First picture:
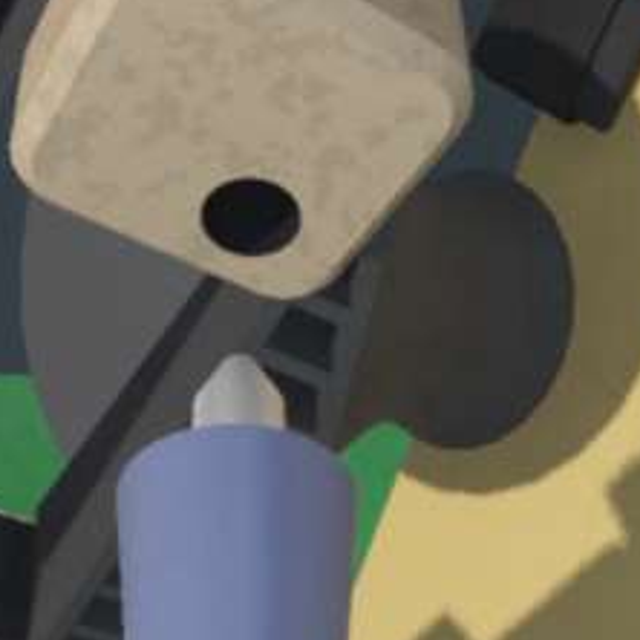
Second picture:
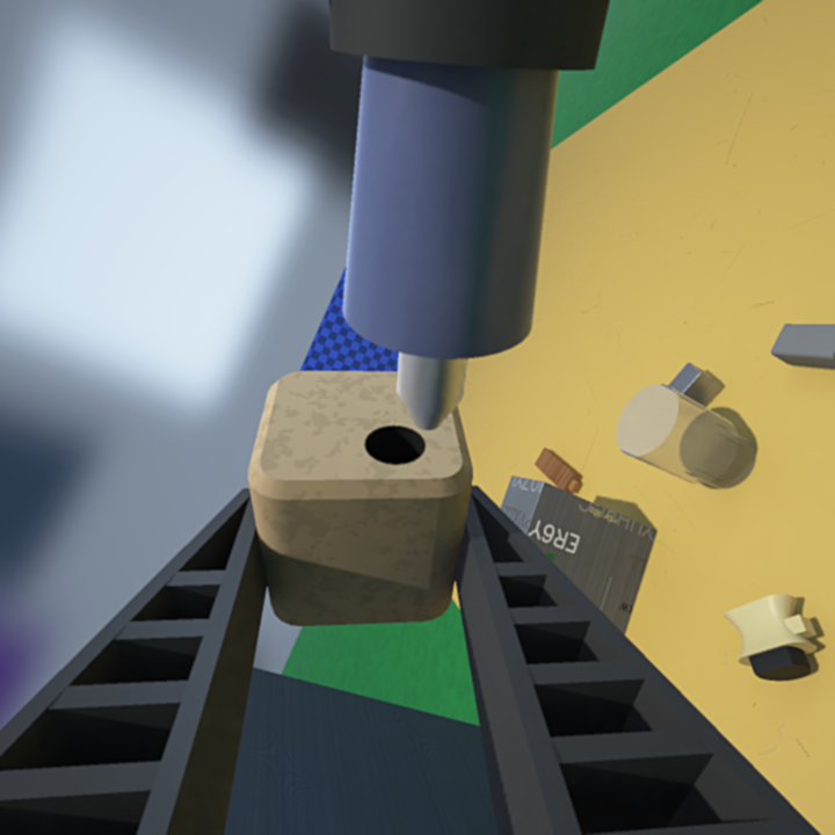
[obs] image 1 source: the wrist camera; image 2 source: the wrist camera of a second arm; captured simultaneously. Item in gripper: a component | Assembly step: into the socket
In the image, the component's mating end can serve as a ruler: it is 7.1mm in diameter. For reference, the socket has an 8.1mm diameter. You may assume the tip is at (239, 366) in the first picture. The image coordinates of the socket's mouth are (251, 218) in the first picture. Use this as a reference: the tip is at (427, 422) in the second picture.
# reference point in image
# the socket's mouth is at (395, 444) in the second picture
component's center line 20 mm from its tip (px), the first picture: (238, 571)
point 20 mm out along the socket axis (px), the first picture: (250, 409)
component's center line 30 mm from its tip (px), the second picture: (456, 117)
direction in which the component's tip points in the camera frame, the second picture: [-0.06, 0.80, 0.60]
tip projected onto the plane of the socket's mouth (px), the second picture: (421, 480)
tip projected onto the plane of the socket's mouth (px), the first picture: (240, 287)
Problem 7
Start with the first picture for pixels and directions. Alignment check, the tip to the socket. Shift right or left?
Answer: right
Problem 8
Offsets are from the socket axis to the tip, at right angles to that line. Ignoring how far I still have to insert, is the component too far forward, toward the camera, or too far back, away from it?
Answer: It's too far back.
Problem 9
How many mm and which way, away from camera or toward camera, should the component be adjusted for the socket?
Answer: 7.5 mm toward the camera.
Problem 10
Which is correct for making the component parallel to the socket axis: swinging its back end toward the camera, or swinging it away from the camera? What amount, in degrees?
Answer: 0°
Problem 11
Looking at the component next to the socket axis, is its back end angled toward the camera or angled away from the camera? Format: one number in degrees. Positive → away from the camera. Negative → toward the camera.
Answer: 0
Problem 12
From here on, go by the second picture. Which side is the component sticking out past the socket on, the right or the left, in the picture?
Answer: right
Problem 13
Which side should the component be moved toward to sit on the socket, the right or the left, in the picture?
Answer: left
